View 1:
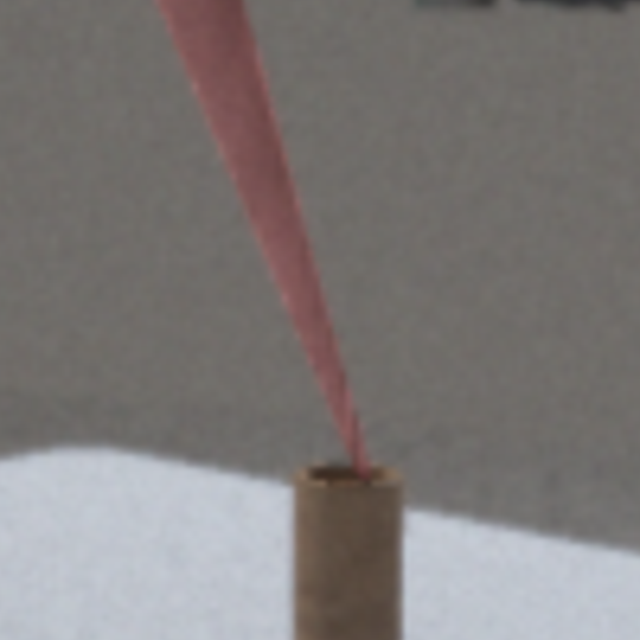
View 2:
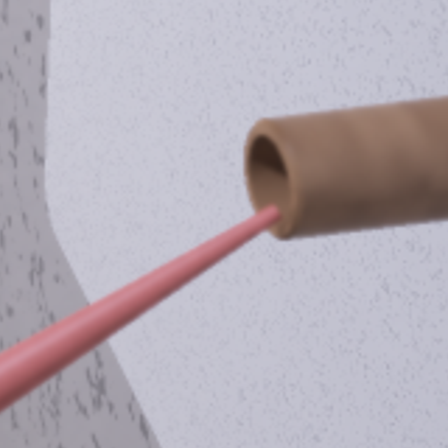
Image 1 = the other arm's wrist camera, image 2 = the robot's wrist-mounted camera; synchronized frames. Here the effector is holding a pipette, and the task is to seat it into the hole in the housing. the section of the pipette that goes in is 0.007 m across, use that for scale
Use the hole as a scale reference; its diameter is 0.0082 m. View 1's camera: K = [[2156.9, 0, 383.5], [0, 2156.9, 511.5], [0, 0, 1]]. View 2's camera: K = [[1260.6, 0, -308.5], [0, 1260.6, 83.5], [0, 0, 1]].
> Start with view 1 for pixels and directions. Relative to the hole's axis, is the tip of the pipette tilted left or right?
Right

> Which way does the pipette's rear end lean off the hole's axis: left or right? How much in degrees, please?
16 degrees left

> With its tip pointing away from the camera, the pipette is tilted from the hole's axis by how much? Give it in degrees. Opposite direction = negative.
26

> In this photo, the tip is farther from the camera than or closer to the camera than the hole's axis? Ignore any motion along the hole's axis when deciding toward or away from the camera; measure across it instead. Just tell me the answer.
Closer
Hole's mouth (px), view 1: [348, 473]
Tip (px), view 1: [365, 475]
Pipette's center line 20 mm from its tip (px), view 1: [306, 303]
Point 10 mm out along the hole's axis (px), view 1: [348, 369]
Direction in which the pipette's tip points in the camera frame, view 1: [0.26, 0.75, 0.61]
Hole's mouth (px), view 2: [268, 179]
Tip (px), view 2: [277, 211]
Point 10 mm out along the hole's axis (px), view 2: [155, 193]
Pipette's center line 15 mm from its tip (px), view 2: [127, 304]
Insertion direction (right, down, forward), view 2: [0.99, -0.12, -0.01]
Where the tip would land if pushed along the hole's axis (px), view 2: [283, 211]
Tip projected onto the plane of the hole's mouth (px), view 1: [365, 480]

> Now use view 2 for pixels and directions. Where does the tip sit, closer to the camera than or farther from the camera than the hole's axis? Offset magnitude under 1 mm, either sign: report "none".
Closer

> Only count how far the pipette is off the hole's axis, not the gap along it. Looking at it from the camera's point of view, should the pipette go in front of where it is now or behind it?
behind

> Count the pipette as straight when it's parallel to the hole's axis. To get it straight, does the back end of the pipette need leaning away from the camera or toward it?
Toward the camera

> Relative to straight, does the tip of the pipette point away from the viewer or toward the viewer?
toward
